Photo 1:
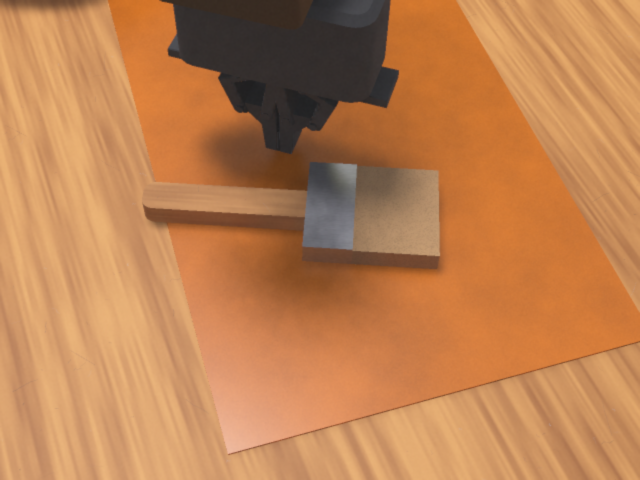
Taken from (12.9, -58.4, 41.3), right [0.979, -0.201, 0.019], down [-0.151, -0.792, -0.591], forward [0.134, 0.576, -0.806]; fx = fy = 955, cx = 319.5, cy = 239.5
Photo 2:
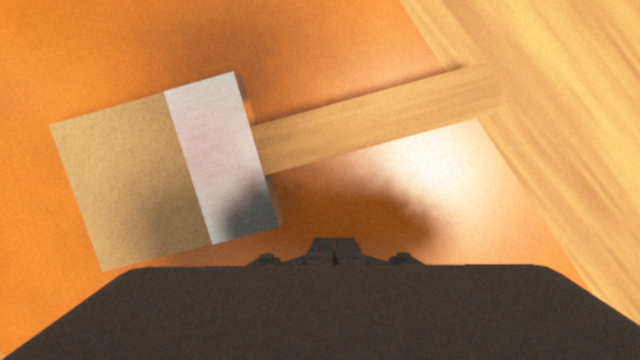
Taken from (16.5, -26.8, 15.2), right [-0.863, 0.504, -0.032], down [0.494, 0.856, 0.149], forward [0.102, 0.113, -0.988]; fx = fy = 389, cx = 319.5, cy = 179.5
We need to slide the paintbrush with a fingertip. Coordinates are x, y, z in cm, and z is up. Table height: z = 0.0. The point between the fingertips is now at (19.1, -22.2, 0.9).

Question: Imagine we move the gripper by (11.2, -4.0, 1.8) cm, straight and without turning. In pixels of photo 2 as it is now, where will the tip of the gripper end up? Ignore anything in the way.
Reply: (5, 333)

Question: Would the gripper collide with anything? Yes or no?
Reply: No

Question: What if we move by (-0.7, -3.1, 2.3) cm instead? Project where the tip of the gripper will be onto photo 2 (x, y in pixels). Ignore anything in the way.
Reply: (304, 194)

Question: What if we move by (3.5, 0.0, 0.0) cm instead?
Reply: (258, 303)
